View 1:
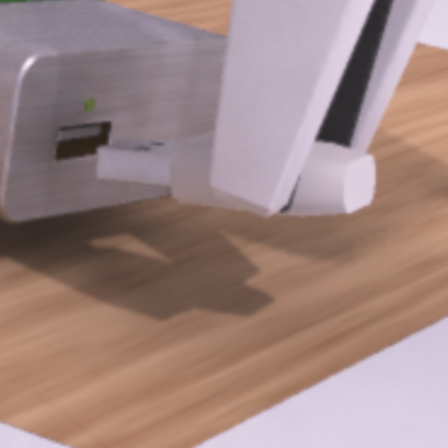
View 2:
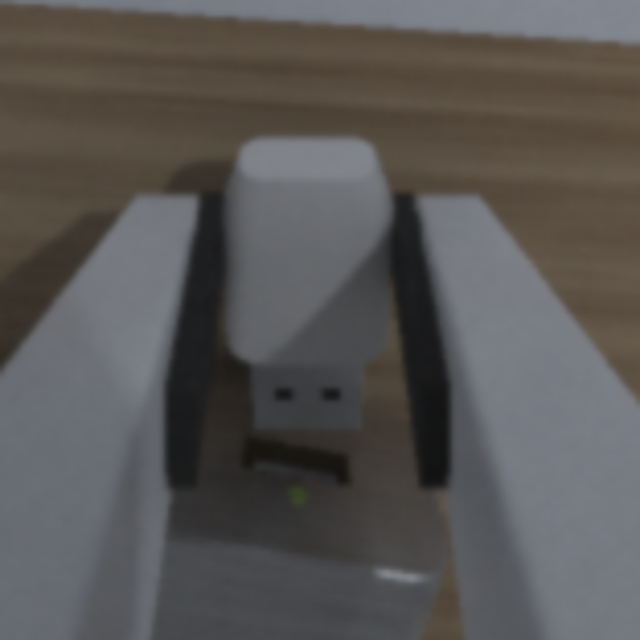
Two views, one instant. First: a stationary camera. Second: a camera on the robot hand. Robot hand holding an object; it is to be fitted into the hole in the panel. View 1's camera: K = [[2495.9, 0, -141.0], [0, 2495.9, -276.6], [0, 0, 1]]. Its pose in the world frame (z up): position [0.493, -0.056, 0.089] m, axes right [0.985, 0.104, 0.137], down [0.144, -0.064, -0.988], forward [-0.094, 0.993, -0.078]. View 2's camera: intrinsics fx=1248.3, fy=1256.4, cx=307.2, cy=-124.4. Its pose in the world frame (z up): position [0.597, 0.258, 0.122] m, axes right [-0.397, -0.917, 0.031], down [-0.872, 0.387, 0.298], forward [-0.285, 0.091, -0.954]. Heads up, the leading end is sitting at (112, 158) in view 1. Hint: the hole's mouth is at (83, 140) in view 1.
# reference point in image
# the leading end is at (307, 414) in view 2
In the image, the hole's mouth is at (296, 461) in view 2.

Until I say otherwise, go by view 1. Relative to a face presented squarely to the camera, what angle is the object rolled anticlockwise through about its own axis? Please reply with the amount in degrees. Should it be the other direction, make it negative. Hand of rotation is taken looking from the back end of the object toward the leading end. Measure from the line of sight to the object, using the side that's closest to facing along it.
9
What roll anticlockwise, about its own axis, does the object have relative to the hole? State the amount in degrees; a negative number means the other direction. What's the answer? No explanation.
-1
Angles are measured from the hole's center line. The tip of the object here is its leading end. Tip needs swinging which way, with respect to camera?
Away from the camera.
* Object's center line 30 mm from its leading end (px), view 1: (317, 179)
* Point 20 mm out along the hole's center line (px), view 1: (197, 179)
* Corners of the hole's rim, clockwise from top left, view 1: (58, 127), (112, 120), (107, 153), (53, 161)
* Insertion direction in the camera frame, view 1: [-0.72, -0.15, 0.68]
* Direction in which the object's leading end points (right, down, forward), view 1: [-0.88, -0.01, 0.48]
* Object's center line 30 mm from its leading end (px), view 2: (307, 204)
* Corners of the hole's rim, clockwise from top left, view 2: (243, 435), (347, 454), (350, 487), (242, 467)
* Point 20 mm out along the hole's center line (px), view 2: (339, 313)
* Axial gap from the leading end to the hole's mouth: 5.5 mm
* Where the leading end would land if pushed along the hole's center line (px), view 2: (296, 453)
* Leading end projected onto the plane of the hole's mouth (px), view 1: (82, 147)
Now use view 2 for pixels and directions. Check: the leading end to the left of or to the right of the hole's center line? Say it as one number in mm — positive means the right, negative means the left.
-0.2
